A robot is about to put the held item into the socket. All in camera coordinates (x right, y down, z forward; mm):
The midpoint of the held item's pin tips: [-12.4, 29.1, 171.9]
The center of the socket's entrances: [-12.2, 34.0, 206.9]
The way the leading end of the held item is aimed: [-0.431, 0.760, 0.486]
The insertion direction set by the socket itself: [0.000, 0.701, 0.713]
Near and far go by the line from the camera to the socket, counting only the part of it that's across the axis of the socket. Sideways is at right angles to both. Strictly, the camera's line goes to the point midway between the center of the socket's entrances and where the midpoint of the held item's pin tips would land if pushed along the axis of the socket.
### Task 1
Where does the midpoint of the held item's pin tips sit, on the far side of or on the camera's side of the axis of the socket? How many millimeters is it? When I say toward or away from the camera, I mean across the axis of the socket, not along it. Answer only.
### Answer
Camera's side, 21 mm
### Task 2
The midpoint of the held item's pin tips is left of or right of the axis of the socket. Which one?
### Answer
Left
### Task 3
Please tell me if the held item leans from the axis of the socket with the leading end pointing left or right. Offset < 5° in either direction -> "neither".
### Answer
Left
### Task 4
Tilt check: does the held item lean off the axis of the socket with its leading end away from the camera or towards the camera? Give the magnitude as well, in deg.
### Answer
Towards, 10°
